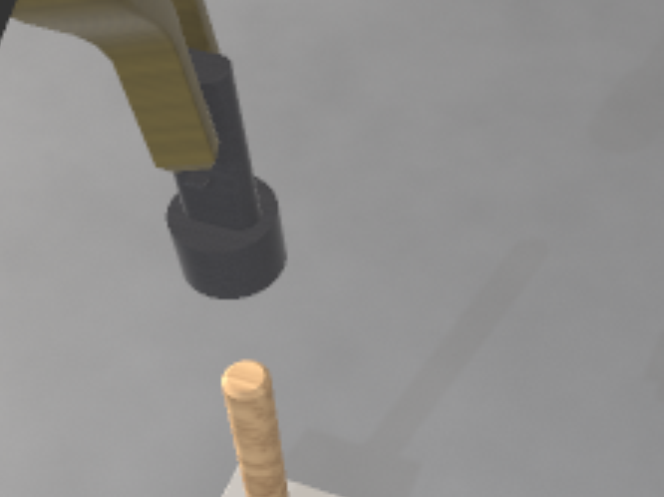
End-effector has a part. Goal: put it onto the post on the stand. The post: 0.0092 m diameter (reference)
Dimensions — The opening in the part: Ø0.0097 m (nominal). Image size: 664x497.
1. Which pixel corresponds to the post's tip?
(245, 376)

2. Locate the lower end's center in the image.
(234, 260)

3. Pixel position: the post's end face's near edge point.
(248, 390)

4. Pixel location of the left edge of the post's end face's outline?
(227, 379)

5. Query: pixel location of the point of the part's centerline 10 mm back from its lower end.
(223, 213)

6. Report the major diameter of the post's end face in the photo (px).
38

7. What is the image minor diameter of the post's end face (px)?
29

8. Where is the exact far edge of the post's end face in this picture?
(243, 361)

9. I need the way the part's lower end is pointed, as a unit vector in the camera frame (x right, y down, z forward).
[0.05, 0.51, 0.86]

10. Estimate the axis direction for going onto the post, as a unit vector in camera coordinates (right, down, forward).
[0.00, 0.53, 0.85]

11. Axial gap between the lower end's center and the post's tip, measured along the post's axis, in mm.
27.9 mm

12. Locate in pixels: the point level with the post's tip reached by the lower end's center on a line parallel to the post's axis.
(252, 368)

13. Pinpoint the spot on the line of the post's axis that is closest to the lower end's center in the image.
(225, 268)

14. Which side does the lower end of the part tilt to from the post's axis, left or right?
right

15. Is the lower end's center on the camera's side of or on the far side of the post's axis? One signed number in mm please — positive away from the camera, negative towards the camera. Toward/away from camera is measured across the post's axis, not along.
+1.5

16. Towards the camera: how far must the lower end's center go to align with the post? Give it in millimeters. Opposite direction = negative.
+1.5

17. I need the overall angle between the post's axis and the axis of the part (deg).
2.9
